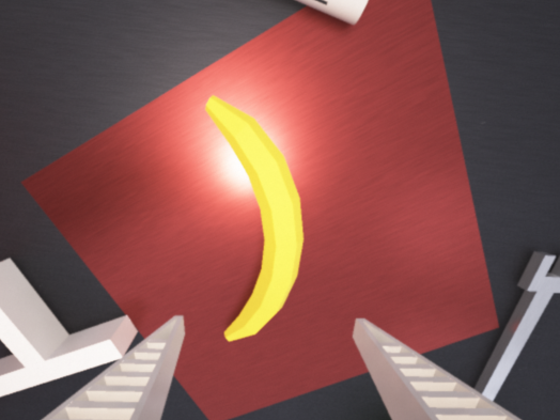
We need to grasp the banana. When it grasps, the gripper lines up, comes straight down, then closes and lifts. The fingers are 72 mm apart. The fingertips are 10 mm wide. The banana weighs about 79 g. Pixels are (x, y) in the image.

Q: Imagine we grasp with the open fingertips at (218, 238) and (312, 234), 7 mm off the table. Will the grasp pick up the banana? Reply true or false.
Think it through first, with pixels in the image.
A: Way in: clear.
The fingers overlap it by 18 mm from their tips.
Width at the pads: 28 mm
Once gripped, the pads press on it head-on.
Weight: about 79 g
Center of mass: (267, 239), 12 mm horizontally from the middle of where it's gripped
The pads can hold that.
Answer: true
